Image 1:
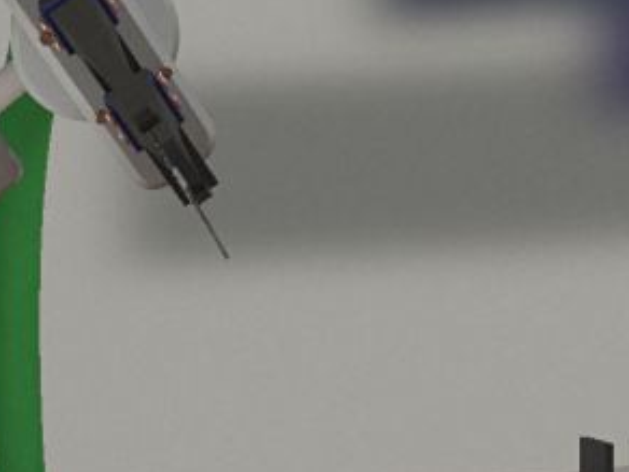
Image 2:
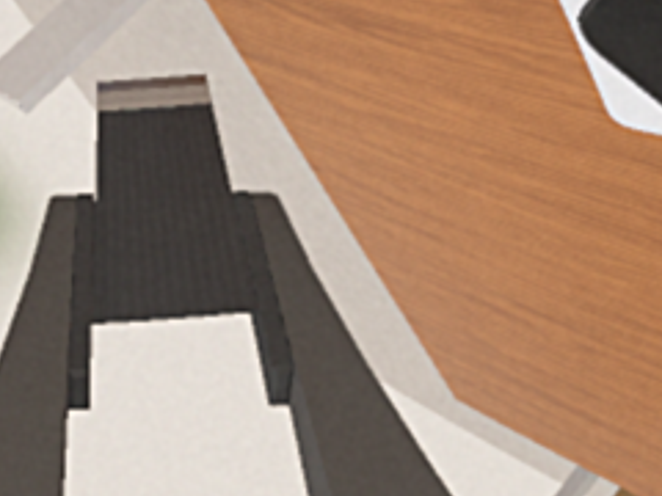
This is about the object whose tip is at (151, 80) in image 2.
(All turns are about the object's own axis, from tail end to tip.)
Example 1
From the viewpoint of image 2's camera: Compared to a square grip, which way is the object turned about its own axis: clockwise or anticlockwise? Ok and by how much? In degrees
4° anticlockwise
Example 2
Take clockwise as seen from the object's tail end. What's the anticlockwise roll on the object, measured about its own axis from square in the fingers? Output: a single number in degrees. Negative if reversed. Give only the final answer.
4
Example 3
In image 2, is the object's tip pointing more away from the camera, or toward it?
away
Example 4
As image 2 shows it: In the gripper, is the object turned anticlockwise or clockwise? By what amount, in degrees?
4° anticlockwise
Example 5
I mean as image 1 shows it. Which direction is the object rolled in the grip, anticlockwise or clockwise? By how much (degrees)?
4° clockwise
